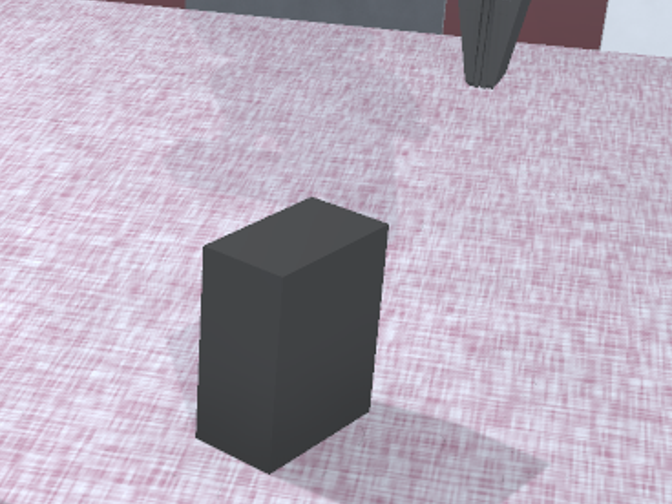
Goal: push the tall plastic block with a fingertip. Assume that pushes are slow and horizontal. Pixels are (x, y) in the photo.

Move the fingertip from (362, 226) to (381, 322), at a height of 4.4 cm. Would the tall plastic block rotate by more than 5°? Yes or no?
Yes
